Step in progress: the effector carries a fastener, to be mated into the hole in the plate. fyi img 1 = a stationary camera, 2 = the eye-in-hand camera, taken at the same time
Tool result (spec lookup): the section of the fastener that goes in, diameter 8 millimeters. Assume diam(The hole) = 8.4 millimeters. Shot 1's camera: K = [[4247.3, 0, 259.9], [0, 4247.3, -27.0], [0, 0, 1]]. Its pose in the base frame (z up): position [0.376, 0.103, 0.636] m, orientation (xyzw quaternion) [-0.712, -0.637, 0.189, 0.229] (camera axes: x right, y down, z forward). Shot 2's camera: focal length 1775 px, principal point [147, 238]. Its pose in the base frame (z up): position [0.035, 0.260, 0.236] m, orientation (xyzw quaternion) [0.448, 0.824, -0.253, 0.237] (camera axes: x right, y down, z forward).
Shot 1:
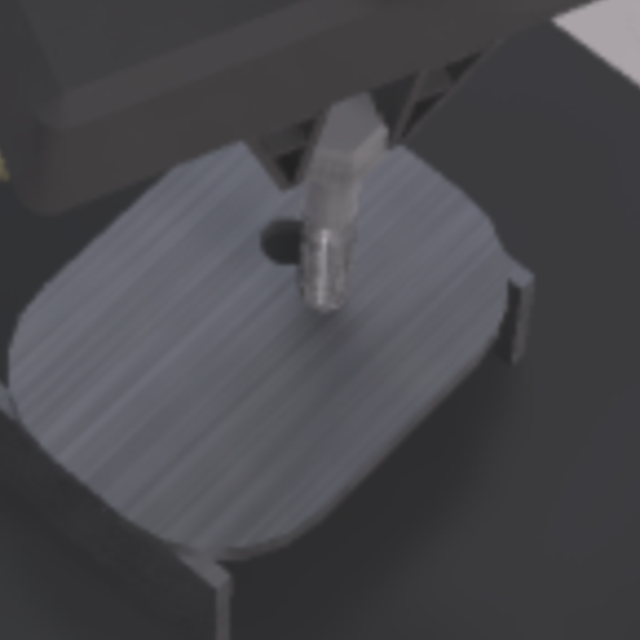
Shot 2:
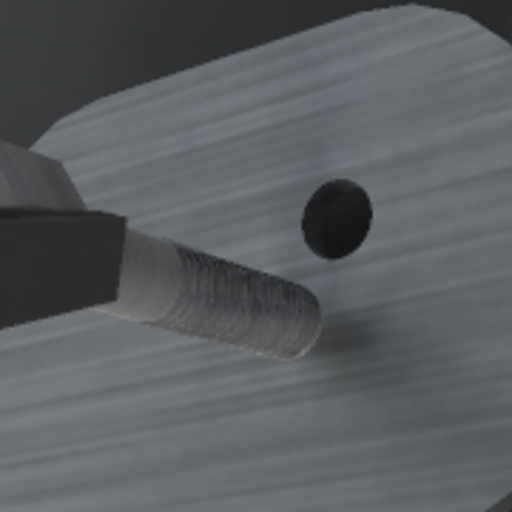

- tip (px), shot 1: [323, 288]
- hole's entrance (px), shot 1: [287, 241]
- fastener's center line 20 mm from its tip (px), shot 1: [329, 218]
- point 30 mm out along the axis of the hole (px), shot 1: [293, 134]
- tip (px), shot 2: [290, 322]
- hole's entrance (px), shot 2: [336, 219]
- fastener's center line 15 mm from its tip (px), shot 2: [201, 295]
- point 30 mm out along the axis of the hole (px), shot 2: [153, 146]
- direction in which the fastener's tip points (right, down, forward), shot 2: [0.61, 0.20, 0.76]
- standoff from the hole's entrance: 0.0036 m
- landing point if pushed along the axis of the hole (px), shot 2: [310, 328]
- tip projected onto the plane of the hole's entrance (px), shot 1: [322, 300]
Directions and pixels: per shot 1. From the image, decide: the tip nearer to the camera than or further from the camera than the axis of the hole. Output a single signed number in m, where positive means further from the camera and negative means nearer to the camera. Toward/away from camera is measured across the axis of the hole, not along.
-0.0098
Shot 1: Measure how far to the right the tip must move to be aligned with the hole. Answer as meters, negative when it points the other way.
-0.0058
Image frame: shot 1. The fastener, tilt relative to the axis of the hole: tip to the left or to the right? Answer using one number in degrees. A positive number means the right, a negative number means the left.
0
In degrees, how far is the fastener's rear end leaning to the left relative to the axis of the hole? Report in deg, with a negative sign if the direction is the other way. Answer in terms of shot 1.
0
